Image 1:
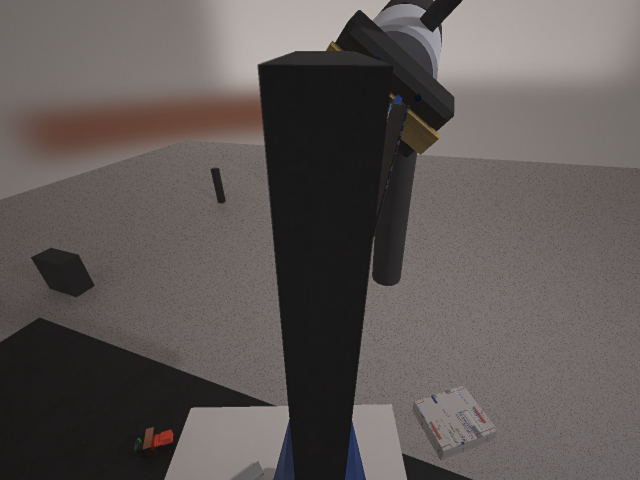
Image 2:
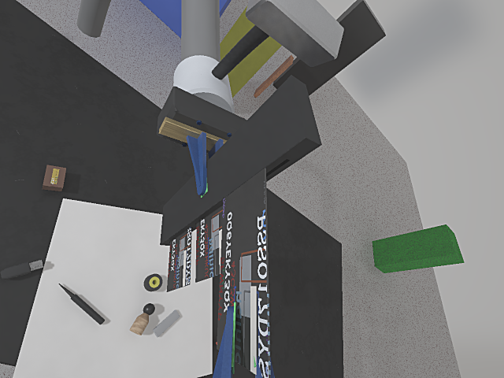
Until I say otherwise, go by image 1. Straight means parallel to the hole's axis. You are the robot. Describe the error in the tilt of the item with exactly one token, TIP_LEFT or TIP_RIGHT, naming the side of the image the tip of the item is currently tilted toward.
TIP_RIGHT
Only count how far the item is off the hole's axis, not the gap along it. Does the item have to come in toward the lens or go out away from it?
out
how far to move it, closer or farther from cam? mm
farther, 3 mm
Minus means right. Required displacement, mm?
22 mm
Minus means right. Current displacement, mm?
-22 mm
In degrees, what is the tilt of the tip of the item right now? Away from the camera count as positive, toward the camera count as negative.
-8.1°
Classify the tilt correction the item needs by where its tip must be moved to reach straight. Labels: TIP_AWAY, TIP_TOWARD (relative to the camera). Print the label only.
TIP_AWAY
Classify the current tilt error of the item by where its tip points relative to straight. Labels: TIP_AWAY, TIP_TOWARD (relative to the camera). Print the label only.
TIP_TOWARD
